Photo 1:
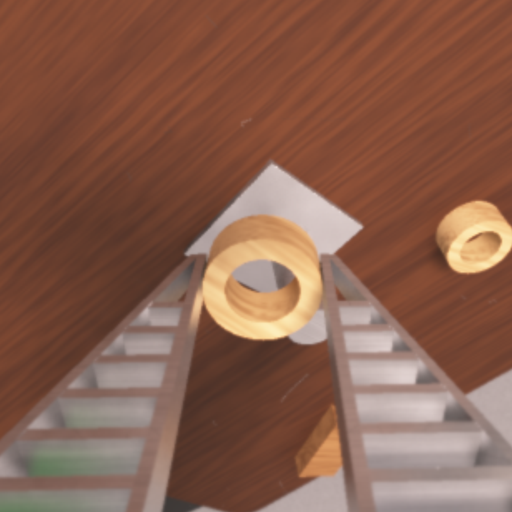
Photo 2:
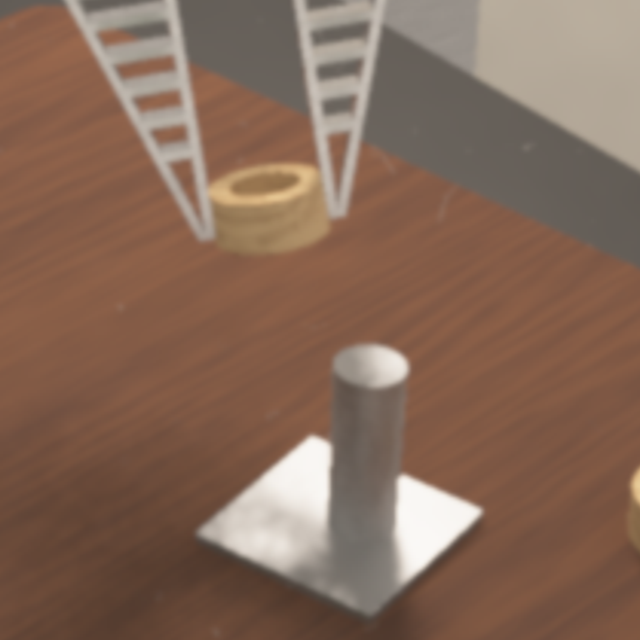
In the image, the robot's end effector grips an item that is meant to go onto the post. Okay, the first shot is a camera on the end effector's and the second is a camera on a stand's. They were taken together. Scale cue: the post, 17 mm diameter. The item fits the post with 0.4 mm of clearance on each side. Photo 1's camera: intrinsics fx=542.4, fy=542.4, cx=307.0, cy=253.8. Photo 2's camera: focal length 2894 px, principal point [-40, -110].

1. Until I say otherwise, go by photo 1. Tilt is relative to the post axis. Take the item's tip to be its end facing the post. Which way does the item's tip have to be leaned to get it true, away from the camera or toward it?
Toward

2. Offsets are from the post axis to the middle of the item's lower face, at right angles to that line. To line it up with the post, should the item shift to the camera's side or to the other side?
the other side

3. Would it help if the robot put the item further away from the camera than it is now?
Yes

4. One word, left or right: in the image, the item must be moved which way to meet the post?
right

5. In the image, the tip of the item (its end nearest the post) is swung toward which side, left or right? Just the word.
right

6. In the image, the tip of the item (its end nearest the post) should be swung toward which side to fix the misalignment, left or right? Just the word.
left
